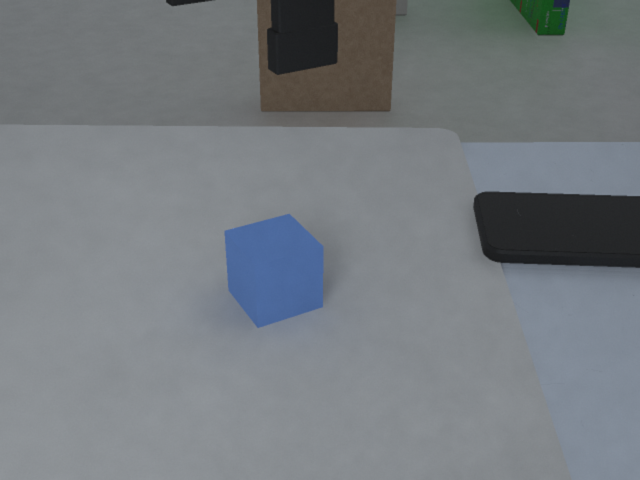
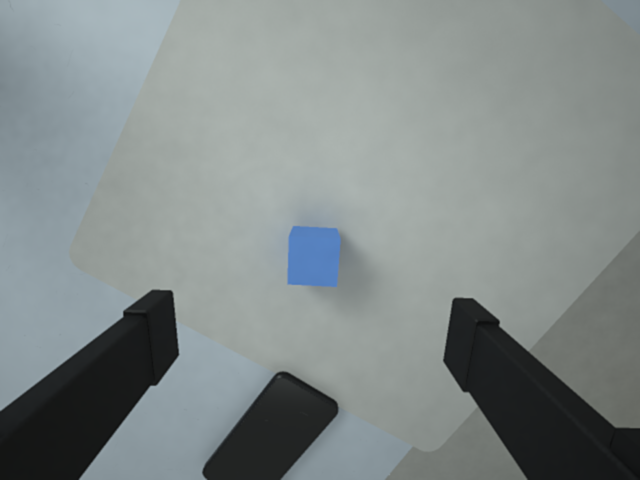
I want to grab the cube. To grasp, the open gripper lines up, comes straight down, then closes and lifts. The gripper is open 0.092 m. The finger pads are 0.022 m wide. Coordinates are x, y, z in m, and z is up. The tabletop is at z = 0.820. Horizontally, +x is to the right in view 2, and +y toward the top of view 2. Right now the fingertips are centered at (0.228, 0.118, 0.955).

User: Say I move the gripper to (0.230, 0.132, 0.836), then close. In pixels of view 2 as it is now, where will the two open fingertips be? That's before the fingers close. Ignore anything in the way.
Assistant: (255, 220) and (381, 224)

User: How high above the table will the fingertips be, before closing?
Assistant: 0.016 m

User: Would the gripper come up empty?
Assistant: No

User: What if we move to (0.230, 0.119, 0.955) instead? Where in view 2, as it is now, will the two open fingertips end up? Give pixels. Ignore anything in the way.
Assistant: (181, 320) and (451, 327)

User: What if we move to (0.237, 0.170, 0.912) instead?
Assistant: (229, 167) and (437, 174)

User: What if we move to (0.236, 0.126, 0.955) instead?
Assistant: (198, 301) and (473, 308)

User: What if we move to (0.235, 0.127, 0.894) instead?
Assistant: (240, 249) and (411, 254)

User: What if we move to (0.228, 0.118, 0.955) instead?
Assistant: (177, 324) and (446, 331)

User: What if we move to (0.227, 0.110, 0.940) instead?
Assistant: (195, 322) and (426, 328)

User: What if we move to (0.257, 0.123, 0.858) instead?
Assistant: (290, 239) and (428, 243)
